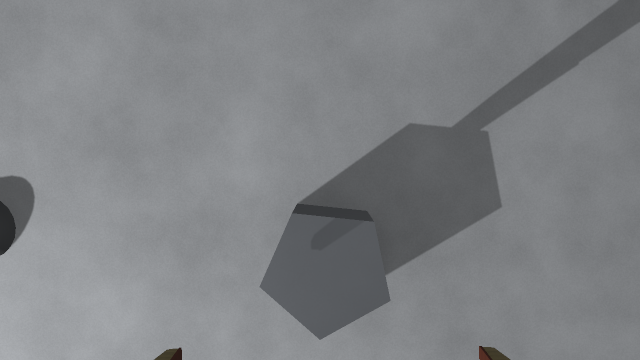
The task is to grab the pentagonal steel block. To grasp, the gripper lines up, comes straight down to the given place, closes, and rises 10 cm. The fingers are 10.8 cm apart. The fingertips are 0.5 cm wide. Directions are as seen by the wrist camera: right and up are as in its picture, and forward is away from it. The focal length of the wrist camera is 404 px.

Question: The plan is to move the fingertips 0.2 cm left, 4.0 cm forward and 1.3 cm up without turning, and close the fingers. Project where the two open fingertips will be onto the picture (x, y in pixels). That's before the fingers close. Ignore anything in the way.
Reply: (207, 289) and (440, 287)

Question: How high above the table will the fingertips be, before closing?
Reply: 1.7 cm

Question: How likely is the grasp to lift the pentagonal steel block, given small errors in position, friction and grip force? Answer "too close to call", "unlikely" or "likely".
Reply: too close to call

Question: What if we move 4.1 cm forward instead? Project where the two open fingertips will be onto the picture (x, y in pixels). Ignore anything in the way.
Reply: (211, 316) and (444, 314)

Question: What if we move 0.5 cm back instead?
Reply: (177, 359) and (484, 358)
